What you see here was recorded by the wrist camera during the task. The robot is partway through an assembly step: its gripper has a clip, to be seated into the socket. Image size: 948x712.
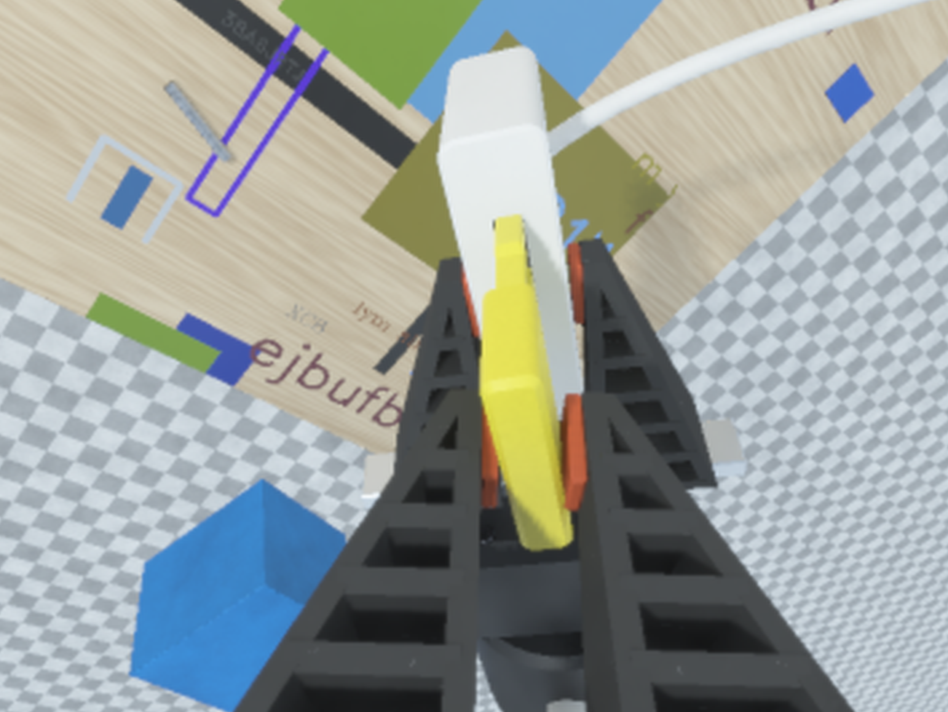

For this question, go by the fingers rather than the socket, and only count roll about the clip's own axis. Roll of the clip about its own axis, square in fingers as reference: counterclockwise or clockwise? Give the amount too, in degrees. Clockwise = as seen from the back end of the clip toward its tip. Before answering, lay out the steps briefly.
Across its tip, its midline runs from x=508, y=283 to x=533, y=279
Square in the fingers, that would run from x=507, y=281 to x=533, y=281
So it's rolled about 13° counterclockwise
Answer: Counterclockwise, 13 degrees

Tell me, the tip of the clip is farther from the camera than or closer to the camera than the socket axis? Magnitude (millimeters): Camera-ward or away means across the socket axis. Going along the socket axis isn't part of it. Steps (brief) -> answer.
Tip at x=520, y=281, socket at x=520, y=291
Gap along the axis ≈ 0.6 mm
Pushed straight in, it lands at x=520, y=279
Its miss has a component of 11.2 px closer to the camera
Scale that way ≈ 4.72 px/mm
Offset = 11.2 / 4.72 = 2.4 mm
Answer: Closer, 2.4 mm

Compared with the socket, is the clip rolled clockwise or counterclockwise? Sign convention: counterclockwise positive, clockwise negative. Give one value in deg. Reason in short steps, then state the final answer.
Across its tip, its midline runs from x=508, y=283 to x=533, y=279
Matched to the socket, that would run from x=508, y=283 to x=533, y=279
So it's rolled about 0°
Answer: 0

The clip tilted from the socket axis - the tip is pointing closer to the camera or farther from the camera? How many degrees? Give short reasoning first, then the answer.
If it were straight, the clip would be seen about 31° from end-on
It's seen about 31° from end-on
Its back end leans 31 - 31 = 0°
Answer: 0 degrees

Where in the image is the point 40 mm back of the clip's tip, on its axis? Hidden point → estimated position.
x=528, y=431

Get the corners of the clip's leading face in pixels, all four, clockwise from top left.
x=494, y=218, x=521, y=213, x=543, y=337, x=520, y=341

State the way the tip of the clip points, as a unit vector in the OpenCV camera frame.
[0.02, -0.69, 0.72]

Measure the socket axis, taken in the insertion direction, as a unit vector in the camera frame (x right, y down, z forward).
[0.02, -0.69, 0.73]

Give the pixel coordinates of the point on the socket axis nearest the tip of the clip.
x=520, y=292
